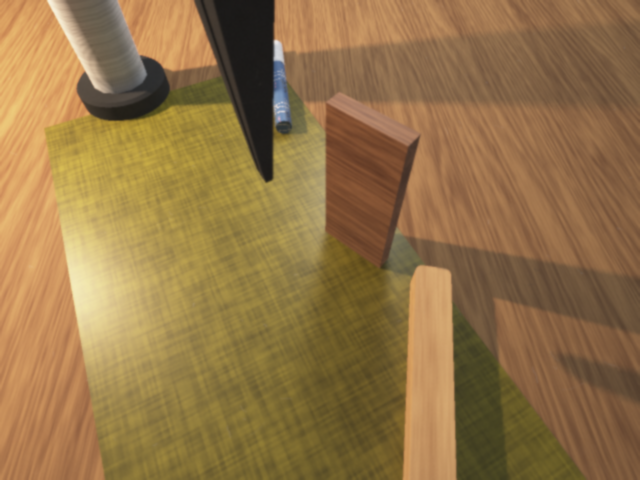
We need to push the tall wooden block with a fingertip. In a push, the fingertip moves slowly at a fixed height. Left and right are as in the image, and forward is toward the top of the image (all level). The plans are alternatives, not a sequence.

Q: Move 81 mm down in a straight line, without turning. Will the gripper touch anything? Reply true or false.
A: false

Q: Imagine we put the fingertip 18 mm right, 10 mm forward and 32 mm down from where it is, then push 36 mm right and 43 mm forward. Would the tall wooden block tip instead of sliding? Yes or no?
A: Yes
